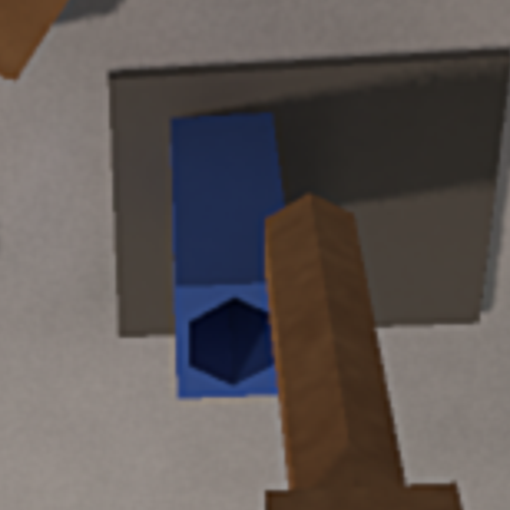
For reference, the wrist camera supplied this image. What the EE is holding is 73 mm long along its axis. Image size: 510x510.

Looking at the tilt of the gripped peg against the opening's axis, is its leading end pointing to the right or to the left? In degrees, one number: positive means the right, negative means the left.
0

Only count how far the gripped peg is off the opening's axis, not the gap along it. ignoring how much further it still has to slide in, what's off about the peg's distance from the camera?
it's too close

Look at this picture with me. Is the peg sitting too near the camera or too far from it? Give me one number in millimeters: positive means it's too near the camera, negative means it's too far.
+11 mm
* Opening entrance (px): (233, 342)
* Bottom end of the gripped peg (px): (308, 238)
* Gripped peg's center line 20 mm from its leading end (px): (324, 344)

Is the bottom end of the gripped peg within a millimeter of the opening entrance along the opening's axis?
Yes
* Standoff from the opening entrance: 0 mm
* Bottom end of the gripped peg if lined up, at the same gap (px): (233, 343)
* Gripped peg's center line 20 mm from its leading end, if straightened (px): (324, 344)
